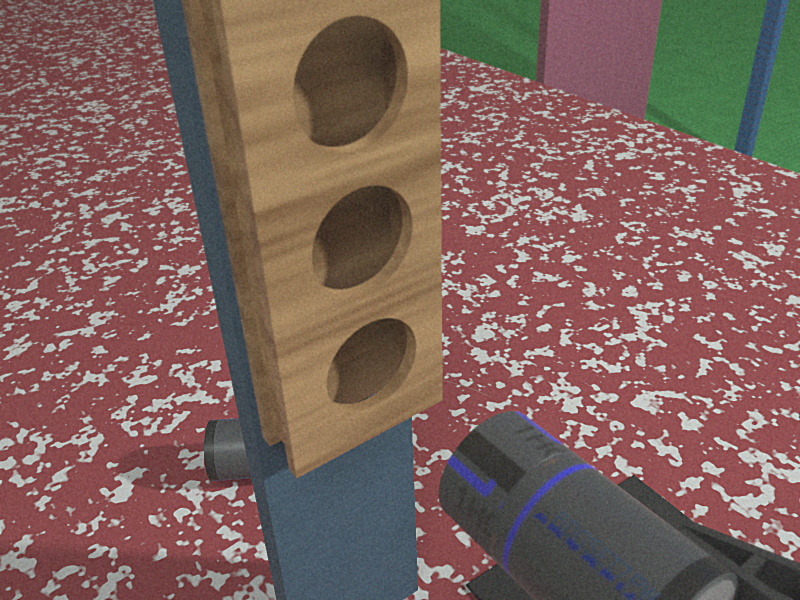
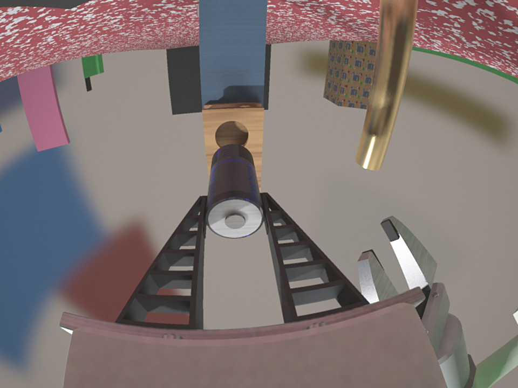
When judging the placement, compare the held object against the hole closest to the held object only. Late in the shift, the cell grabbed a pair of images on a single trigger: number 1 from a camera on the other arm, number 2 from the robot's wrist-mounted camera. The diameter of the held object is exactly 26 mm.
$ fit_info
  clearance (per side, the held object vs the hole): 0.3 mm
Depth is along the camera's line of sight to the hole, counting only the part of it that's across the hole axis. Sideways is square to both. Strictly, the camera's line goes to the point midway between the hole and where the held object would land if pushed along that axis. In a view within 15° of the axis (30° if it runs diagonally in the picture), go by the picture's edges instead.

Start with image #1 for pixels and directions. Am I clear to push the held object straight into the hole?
Yes. It's lined up and straight, so push it straight in.
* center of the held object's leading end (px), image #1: [485, 463]
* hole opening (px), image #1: [373, 366]
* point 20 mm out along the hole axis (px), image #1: [422, 409]
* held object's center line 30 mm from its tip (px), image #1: [596, 558]
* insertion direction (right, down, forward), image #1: [-0.59, -0.43, 0.68]
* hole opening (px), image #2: [231, 136]
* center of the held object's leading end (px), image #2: [232, 162]
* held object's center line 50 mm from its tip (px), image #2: [235, 220]
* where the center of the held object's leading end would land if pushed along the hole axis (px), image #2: [231, 137]
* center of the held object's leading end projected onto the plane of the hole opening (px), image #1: [373, 365]
